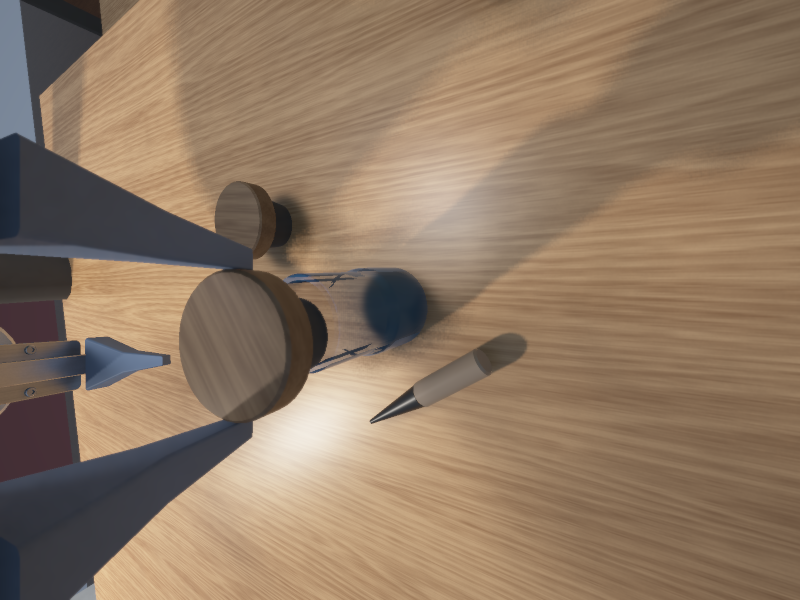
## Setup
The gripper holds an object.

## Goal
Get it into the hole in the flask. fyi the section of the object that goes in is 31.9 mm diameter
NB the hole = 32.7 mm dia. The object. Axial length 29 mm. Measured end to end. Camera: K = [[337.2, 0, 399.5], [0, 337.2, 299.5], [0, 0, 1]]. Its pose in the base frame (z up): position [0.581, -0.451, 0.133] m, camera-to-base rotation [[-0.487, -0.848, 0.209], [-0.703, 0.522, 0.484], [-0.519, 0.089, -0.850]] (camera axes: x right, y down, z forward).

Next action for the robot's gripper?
Swing the object's back end 2 degrees toward the bottom of the picture and 9 degrees further from the camera, pivoting on its leading end. Move the object 0.0034 m toward the top of the picture and 0.0007 m nearer to the camera. Then guide it straight in.

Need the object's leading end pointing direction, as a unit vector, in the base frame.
[0.02, 0.15, -0.99]

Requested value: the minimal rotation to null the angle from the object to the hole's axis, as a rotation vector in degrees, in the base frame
[-9, 1, 0]

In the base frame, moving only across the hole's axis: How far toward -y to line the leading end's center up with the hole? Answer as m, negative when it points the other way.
0.0019

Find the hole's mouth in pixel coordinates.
[301, 324]

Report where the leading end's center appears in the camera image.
[297, 334]

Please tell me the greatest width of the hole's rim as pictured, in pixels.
88 px

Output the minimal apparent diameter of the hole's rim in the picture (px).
61 px

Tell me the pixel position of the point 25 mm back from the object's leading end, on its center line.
[240, 344]

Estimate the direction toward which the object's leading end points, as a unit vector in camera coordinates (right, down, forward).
[0.40, -0.02, 0.92]

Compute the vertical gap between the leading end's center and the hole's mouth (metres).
0.0022 m

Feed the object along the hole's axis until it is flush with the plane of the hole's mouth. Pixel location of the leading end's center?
[301, 333]
